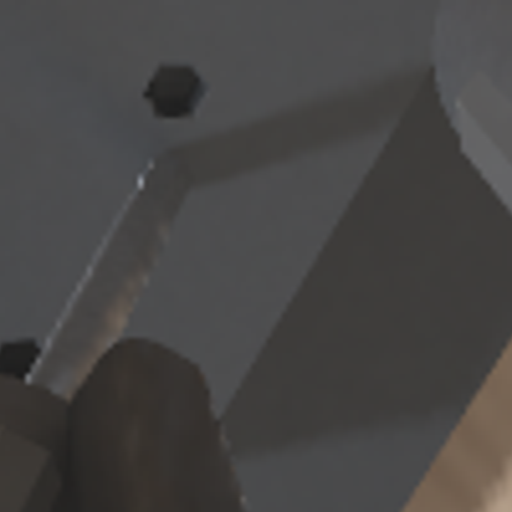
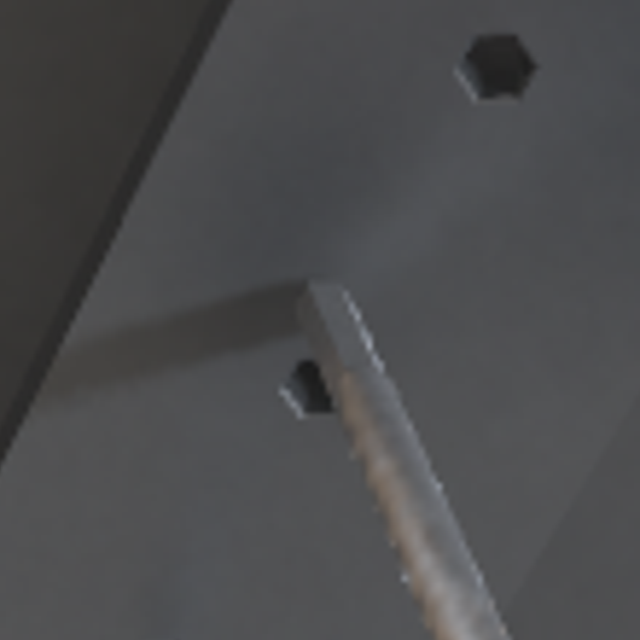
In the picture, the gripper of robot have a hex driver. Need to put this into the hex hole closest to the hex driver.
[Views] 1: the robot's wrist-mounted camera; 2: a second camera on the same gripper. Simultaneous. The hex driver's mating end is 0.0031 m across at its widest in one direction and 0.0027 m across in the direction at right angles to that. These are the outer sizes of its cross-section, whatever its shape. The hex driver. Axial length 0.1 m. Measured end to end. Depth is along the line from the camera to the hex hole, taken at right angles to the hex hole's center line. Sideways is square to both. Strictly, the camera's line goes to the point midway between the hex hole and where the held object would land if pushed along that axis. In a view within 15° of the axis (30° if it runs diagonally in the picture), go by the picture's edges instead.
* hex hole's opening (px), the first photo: (177, 92)
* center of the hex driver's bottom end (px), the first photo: (169, 175)
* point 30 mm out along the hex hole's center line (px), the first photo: (262, 267)
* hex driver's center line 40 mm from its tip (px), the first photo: (50, 404)
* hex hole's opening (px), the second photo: (319, 388)
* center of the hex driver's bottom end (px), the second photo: (322, 304)
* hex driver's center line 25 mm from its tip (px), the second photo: (432, 555)
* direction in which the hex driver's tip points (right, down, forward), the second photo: [-0.24, -0.54, 0.81]
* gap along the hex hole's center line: 1 mm
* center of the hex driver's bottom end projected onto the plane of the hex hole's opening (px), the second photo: (323, 299)
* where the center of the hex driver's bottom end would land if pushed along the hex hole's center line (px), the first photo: (168, 173)
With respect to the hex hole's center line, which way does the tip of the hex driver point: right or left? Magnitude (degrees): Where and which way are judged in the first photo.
right, 13°
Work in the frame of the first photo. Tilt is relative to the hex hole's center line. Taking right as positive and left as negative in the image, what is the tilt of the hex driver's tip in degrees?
13°
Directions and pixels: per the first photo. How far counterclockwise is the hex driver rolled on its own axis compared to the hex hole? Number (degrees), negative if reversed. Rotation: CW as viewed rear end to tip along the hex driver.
-3
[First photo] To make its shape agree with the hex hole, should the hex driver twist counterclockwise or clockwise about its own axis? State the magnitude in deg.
counterclockwise, 3°
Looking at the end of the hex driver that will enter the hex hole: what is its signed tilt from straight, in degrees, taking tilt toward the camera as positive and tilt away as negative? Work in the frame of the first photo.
-9°
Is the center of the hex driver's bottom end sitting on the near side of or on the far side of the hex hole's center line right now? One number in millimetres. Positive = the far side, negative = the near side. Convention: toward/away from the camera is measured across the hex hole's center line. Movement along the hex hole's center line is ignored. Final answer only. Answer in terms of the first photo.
4
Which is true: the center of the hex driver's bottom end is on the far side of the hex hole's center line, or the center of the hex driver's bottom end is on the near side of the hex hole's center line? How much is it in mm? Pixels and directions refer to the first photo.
far side, 4 mm
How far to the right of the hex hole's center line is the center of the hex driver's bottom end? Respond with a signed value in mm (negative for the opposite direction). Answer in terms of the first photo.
-3
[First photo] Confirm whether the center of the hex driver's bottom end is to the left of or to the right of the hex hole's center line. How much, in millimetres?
left, 3 mm
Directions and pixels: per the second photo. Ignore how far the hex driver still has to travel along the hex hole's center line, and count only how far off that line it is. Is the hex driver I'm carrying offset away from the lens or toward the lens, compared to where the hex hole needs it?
It's offset toward the lens.
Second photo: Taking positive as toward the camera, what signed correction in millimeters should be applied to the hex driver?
-5 mm
